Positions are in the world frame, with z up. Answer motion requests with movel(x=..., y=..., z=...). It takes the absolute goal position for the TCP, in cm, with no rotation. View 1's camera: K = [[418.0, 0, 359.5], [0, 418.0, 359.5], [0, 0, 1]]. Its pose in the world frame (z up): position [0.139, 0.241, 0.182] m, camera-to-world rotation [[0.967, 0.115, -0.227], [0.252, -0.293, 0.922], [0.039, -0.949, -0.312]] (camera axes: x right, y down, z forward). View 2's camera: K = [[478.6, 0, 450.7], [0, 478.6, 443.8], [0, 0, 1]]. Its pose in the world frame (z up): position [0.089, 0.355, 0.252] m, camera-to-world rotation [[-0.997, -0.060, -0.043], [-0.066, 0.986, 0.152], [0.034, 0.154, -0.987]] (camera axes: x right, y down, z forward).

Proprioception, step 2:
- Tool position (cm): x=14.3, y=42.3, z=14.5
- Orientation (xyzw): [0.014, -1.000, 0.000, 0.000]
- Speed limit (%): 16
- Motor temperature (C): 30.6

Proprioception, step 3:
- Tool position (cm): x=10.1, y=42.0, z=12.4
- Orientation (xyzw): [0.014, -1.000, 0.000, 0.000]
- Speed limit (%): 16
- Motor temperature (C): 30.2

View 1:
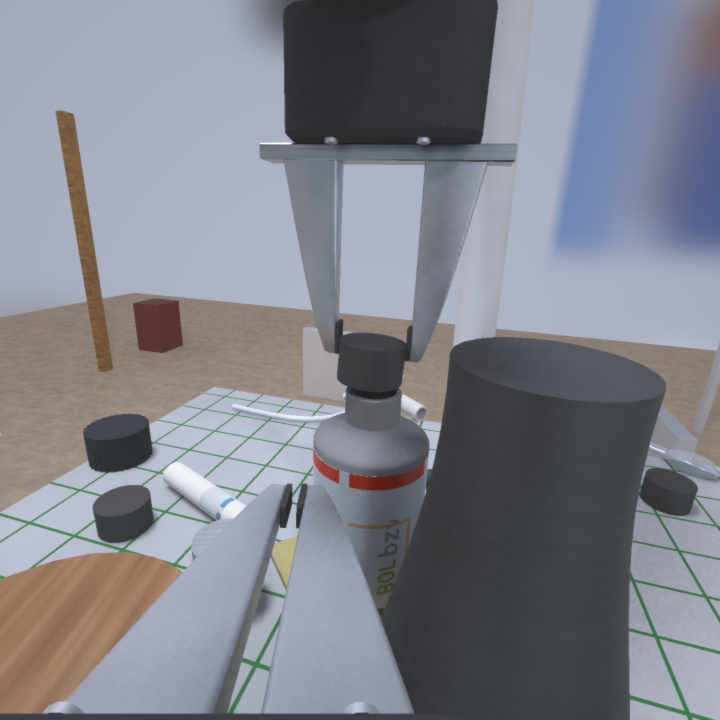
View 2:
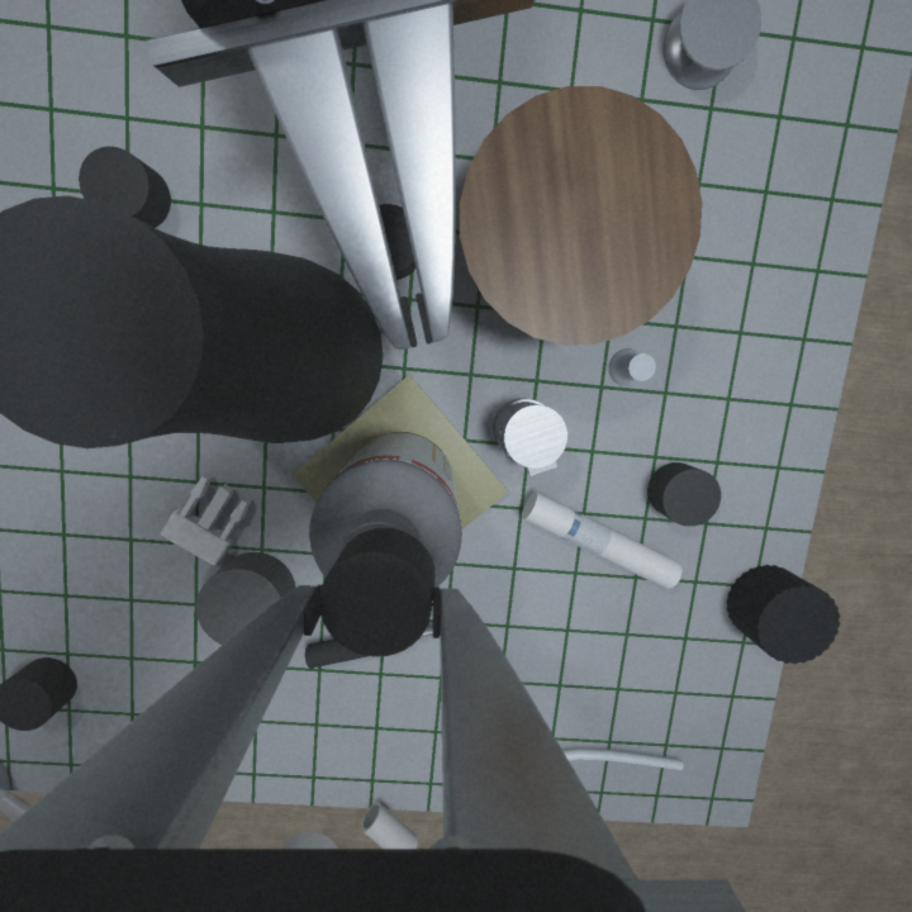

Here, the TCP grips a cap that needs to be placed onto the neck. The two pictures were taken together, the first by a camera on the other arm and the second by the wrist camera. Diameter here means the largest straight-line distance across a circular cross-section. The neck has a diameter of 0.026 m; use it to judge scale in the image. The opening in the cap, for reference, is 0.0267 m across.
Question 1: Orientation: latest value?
[0.014, -1.000, 0.000, 0.000]
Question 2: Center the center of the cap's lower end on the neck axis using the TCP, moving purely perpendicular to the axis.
movel(x=10.4, y=41.8, z=12.4)
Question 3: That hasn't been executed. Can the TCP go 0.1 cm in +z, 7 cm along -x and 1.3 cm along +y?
movel(x=3.1, y=43.3, z=12.5)
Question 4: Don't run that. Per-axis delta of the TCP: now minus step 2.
x=-4.2, y=-0.3, z=-2.1
